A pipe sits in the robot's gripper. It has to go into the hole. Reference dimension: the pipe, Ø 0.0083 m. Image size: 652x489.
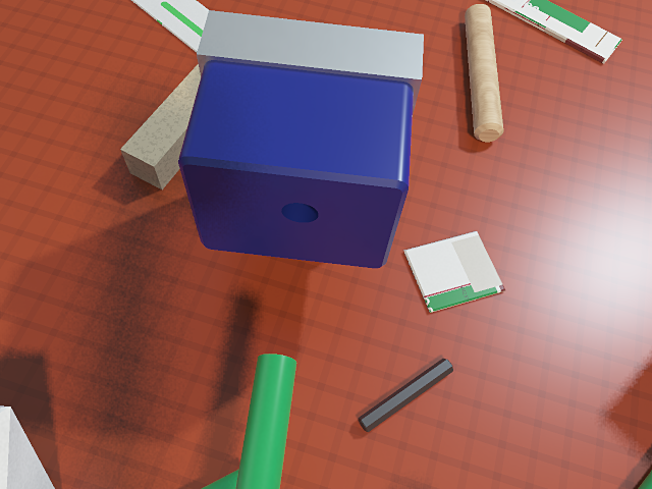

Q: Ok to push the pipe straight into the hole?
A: Yes. It's lined up and straight, so guide it straight in.
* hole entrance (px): (299, 213)
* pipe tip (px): (277, 360)
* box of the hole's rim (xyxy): [281, 202, 318, 222]
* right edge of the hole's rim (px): (318, 215)
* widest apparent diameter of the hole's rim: 37 px
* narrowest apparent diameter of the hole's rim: 19 px
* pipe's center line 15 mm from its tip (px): (266, 432)
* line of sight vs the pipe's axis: 72.8 degrees
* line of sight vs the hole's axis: 58.9 degrees
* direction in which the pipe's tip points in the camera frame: [0.11, -0.88, 0.47]
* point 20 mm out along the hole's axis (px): (288, 288)
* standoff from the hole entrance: 36.7 mm
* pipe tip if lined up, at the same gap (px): (278, 360)
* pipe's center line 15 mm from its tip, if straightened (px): (266, 432)
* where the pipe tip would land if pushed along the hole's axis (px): (299, 213)
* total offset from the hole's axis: 0.2 mm
